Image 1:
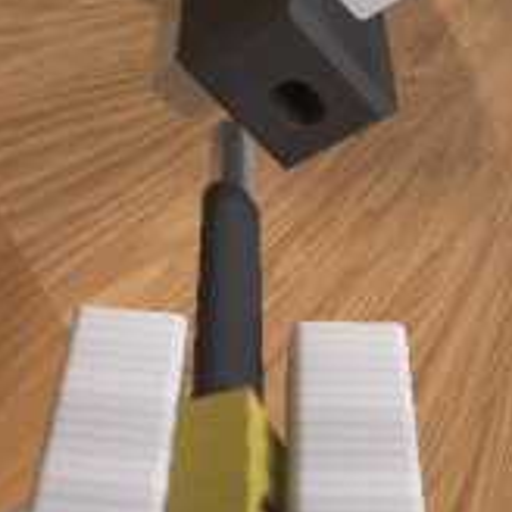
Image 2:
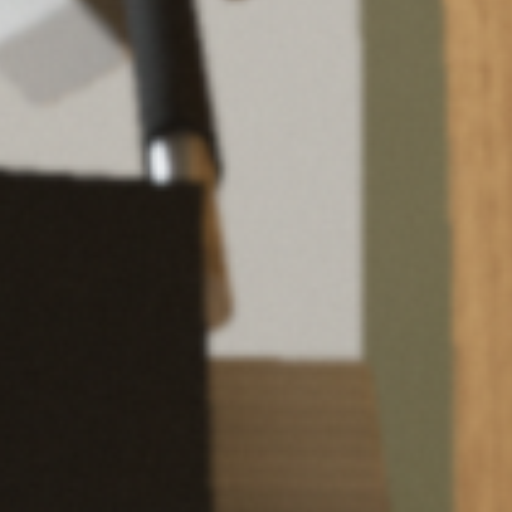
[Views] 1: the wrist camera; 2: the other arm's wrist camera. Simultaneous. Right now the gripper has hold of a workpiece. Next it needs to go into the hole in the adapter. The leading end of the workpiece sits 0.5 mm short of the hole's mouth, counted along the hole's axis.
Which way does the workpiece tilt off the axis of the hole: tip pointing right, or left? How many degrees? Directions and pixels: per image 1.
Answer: left, 1°

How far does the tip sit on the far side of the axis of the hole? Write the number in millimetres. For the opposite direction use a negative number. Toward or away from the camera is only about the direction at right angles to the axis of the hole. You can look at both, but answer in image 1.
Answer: 5.5

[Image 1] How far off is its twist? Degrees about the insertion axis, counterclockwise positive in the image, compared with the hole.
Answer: -16

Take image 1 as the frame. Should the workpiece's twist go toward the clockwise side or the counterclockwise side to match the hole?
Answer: counterclockwise

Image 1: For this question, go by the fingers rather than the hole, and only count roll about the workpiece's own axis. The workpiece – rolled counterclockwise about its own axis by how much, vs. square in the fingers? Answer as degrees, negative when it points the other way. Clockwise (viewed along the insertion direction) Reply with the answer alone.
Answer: 23

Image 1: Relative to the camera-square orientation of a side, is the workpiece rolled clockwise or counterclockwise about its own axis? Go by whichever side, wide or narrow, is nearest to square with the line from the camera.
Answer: counterclockwise

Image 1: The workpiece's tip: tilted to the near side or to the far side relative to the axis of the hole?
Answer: far side

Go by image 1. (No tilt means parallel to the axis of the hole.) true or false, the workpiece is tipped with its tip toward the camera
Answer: false
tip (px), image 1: [232, 141]
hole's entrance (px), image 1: [297, 104]
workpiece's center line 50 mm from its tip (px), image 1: [226, 460]
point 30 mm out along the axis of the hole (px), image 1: [303, 294]
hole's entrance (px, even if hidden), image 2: [59, 303]
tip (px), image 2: [201, 304]
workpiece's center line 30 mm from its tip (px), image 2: [165, 33]
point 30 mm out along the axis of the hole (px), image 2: [77, 57]
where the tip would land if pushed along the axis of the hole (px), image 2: [201, 309]
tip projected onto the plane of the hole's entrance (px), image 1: [232, 138]
